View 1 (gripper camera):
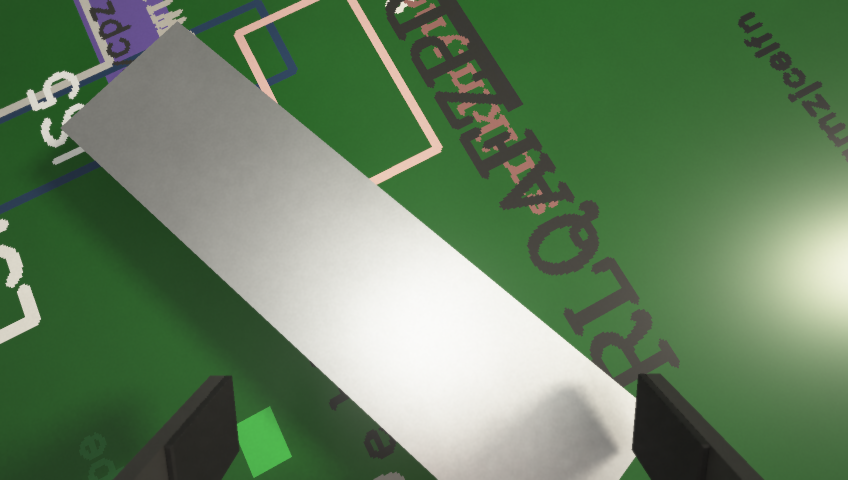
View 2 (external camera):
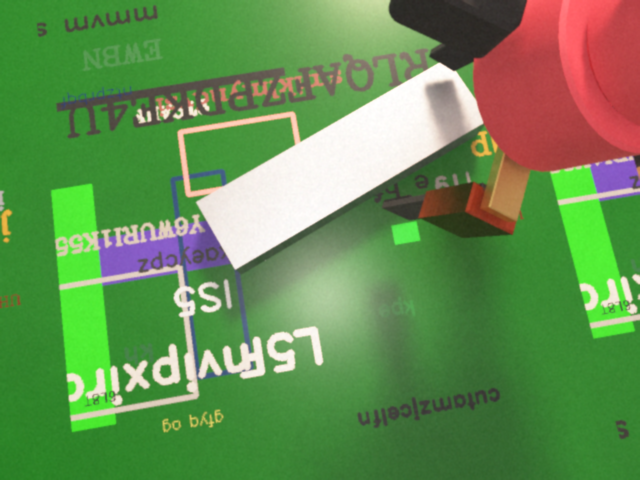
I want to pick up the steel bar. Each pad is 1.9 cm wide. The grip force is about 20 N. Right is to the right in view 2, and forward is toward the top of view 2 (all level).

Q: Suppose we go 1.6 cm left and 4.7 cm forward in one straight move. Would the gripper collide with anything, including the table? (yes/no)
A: no
